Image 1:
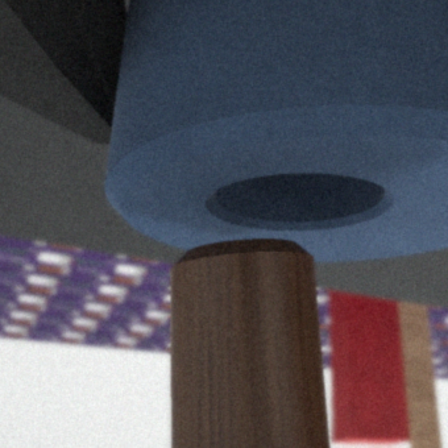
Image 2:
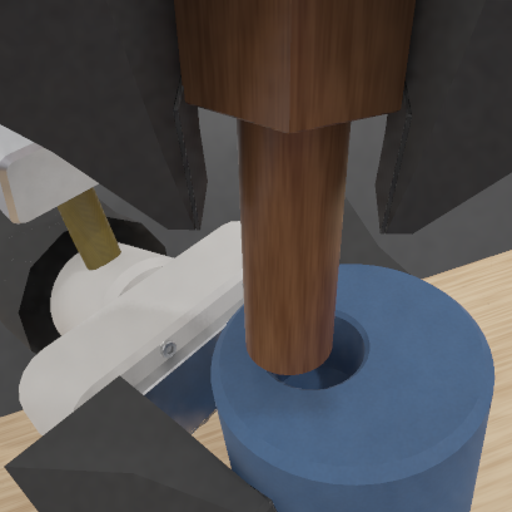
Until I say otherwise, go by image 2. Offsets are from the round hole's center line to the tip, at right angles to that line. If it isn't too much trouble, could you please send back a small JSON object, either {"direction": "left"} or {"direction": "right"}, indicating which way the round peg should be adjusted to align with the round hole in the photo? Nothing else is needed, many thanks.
{"direction": "right"}
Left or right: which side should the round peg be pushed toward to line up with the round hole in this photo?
right
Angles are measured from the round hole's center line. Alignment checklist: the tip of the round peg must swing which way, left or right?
right
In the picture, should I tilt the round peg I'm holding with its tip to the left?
No
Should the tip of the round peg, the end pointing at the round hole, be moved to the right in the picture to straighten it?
Yes
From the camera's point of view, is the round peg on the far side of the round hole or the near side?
The near side
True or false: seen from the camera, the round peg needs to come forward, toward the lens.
False
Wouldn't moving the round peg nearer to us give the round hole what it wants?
No
